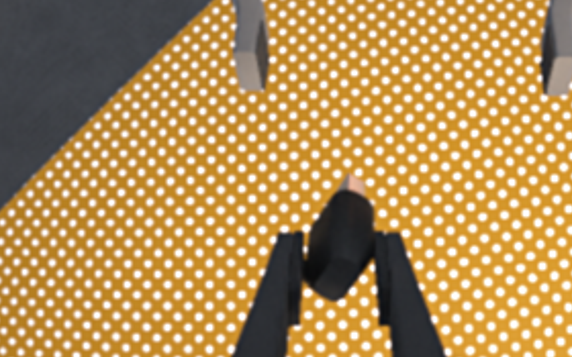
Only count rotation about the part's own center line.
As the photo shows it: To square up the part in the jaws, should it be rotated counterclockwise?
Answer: yes
